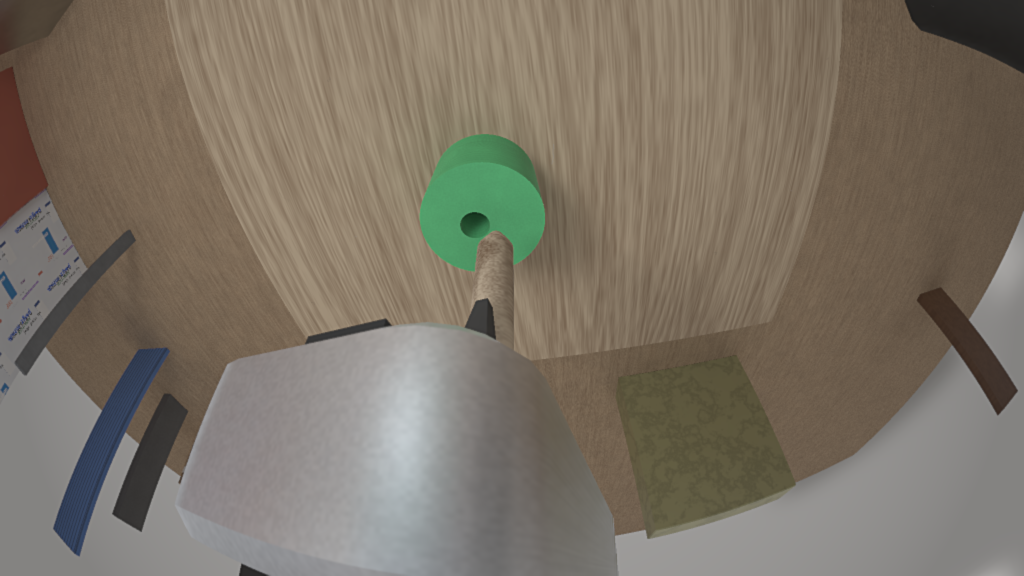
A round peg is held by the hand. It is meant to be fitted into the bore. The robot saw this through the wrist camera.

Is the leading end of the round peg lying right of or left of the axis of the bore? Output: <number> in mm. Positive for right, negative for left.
11.2
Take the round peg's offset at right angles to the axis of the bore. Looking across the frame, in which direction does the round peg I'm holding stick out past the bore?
To the right.
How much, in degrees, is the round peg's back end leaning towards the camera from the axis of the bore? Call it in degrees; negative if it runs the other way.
-5
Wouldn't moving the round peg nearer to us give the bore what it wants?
No
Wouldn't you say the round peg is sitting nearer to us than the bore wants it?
Yes
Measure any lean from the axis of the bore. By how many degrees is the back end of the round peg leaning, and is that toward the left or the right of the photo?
2°, toward the left.
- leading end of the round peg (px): (496, 236)
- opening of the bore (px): (475, 225)
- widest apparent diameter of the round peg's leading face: 15 px
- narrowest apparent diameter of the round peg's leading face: 12 px
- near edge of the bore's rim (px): (475, 212)
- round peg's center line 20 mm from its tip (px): (494, 263)
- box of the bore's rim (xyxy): [460, 212, 490, 238]
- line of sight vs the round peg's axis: 36°
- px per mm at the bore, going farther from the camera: 1.6
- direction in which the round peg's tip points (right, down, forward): [0.00, -0.70, 0.72]
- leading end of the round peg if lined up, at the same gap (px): (472, 254)
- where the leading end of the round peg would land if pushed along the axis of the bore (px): (496, 209)
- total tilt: 5°
